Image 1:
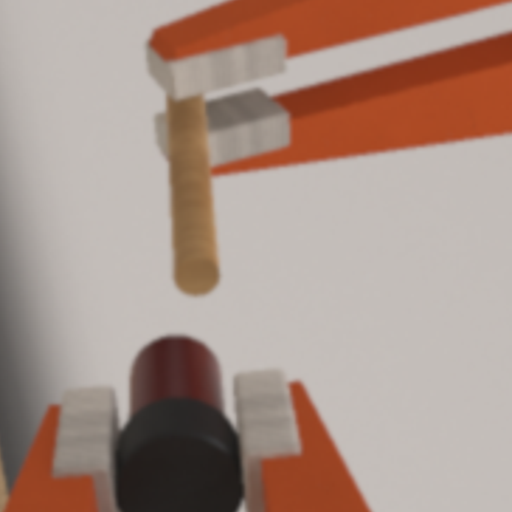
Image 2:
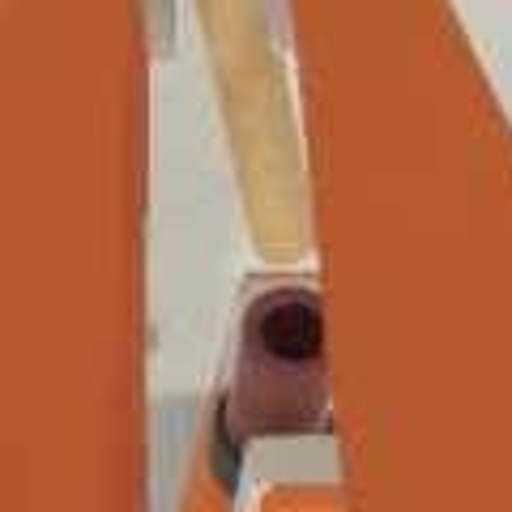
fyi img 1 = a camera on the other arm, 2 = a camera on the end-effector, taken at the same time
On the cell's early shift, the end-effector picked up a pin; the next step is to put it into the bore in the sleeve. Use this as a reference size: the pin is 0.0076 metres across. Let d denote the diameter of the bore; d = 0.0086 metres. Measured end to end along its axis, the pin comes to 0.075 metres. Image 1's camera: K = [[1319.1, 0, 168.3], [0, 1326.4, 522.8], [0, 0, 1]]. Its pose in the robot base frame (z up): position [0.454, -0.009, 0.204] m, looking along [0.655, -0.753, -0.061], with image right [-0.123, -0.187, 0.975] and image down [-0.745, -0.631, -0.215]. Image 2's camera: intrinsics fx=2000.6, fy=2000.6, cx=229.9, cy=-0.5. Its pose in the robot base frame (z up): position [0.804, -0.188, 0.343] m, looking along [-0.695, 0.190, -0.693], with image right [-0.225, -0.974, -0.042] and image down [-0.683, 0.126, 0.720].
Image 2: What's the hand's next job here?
Tilt the pin's rear end 12° to the right and 4° away from the viewer, pivoting on its leading end. Shift the pin 4 mm to the right and 5 mm away from the viewer. Then push it straight in.
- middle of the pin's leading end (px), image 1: [196, 276]
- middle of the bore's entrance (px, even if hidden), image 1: [175, 376]
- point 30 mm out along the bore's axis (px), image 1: [173, 300]
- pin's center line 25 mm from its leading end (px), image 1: [191, 196]
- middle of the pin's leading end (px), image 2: [283, 238]
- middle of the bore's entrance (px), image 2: [295, 329]
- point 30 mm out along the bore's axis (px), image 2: [325, 191]
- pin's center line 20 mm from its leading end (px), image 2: [262, 137]
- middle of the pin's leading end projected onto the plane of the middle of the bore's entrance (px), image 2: [259, 359]
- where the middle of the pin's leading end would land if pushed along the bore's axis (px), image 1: [202, 343]
